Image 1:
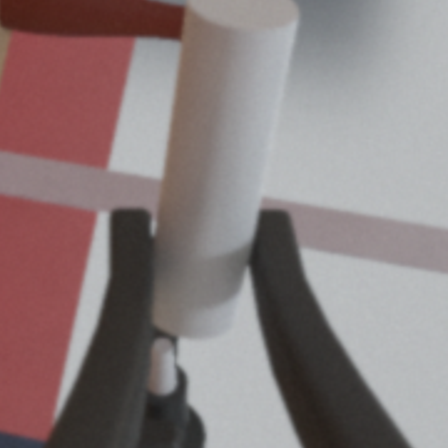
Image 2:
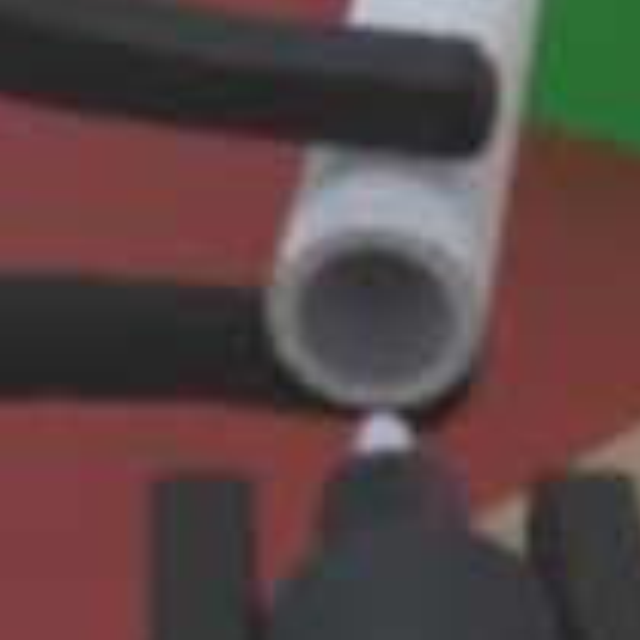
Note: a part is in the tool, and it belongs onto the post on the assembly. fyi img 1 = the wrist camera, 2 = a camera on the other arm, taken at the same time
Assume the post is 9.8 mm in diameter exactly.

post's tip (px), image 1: [162, 345]
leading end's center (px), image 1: [190, 309]
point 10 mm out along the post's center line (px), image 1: [165, 303]
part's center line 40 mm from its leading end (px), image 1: [231, 70]
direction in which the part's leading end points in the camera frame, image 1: [-0.10, 0.80, 0.59]
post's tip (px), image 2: [382, 435]
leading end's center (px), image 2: [374, 318]
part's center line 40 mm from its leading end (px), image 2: [438, 43]
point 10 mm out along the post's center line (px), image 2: [372, 360]
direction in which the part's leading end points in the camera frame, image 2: [-0.17, 0.57, -0.80]
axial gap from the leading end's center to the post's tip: 8.7 mm
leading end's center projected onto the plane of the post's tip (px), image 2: [382, 382]
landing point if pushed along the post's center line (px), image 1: [187, 346]
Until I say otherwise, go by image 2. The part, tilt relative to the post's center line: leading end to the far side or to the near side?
far side
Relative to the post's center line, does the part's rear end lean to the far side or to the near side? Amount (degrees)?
near side, 3 degrees
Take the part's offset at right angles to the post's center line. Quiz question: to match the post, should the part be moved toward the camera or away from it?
Away from it
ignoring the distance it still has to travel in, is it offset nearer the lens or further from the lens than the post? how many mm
nearer the lens, 3.7 mm
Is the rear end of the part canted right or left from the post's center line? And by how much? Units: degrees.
right, 11 degrees
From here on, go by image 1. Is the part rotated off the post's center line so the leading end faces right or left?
left
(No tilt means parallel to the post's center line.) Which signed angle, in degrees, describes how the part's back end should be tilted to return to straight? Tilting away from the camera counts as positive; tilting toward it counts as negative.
-10°
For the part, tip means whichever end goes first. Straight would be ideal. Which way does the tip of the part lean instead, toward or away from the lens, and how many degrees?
Toward the lens, 10°
